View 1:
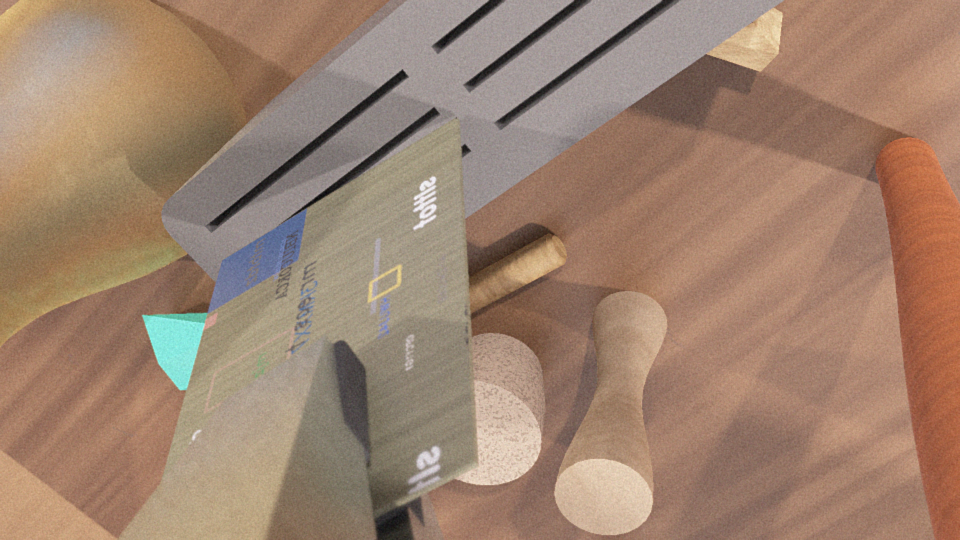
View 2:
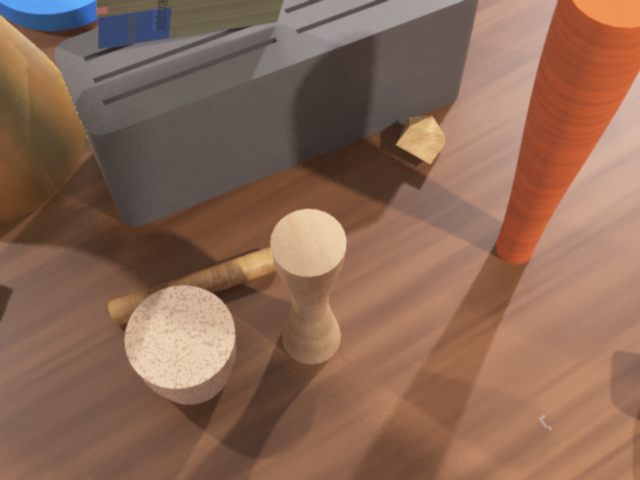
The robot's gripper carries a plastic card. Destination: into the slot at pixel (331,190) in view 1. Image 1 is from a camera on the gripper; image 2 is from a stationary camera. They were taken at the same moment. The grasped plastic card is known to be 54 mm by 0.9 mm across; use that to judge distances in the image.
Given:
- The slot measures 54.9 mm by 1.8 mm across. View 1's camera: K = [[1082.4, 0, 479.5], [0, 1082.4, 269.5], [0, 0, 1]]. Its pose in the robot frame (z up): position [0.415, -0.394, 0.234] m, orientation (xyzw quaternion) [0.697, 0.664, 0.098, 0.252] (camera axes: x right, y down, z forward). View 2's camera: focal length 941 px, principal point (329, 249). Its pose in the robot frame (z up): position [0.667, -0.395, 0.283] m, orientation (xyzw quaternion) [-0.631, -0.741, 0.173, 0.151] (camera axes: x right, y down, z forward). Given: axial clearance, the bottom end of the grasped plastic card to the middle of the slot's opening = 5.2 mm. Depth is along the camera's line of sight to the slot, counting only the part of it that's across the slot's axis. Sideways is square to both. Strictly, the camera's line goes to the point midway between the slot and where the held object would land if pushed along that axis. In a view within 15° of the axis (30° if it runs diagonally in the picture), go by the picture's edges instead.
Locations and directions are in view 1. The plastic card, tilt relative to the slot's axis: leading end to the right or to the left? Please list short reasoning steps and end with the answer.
Leading end at (336, 192)
30 mm back along its center line: (324, 286)
If it were straight, that would be at (278, 270)
The difference has a component of 45.9 px to the right
At about 6.24 px/mm, that's 45.9 / 6.24 = 7.4 mm
Its tail end leans asin(7.4 / 30) = 14° that way, so its leading end points to the left
So: left

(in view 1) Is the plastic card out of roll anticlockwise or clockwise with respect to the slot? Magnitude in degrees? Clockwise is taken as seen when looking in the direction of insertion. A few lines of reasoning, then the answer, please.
Across its leading end, its midline runs from (229, 257) to (451, 122)
Matched to the slot, that would run from (242, 268) to (440, 108)
So it's rolled about 8° clockwise
So: 8° clockwise

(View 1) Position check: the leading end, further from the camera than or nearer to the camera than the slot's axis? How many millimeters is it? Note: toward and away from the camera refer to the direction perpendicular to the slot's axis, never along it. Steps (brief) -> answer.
View 1: leading end at (336, 192), slot at (331, 190)
View 2: leading end at (189, 34), slot at (180, 49)
Let g be the gap along the axis, d the offset away from view 1's camera, and s the offset to the right in view 1
s ≈ 0.9 mm
In view 1 it looks -0.3 mm out along the axis: 0.52 g + 0.85 d = -0.3
In view 2 it looks 3.8 mm out along the axis: 0.63 g - 0.33 d - 0.7 s = 3.8
Solving: g = 5.2 mm, d = -3.5 mm
So: 3.5 mm nearer
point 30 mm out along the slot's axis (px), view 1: (275, 265)
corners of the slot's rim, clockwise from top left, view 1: (236, 256), (432, 108), (438, 116), (243, 263)
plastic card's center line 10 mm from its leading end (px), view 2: (192, 16)
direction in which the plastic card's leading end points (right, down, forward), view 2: [-0.21, 0.30, 0.93]
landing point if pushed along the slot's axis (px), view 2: (192, 45)
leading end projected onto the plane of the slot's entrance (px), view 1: (345, 180)

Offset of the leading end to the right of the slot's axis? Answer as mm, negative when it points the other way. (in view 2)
3.5

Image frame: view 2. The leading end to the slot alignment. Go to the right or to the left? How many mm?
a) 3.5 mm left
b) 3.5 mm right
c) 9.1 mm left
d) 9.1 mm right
a
